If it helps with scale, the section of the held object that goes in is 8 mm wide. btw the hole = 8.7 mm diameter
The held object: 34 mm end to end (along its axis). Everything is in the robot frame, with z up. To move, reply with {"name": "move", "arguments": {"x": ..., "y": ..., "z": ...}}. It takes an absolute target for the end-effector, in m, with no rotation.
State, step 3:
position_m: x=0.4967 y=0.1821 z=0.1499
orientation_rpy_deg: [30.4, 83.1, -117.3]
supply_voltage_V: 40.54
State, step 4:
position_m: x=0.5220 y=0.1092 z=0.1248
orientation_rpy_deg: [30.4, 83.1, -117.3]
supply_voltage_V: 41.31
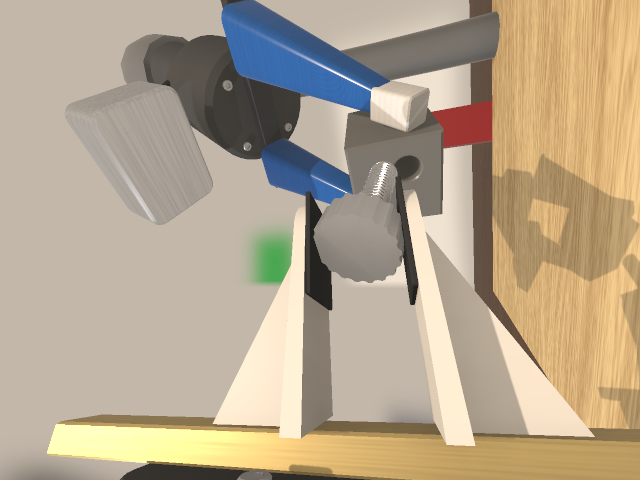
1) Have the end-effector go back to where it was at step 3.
{"name": "move", "arguments": {"x": 0.4967, "y": 0.1821, "z": 0.1499}}

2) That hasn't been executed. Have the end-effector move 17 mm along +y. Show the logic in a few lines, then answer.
Now at x=0.5220 y=0.1092 z=0.1248
Move by x=0.0000 y=0.0170 z=0.0000
x: 0.5220 + 0.0000 = 0.5220
y: 0.1092 + 0.0170 = 0.1262
z: 0.1248 + 0.0000 = 0.1248
Answer: {"name": "move", "arguments": {"x": 0.5220, "y": 0.1262, "z": 0.1248}}
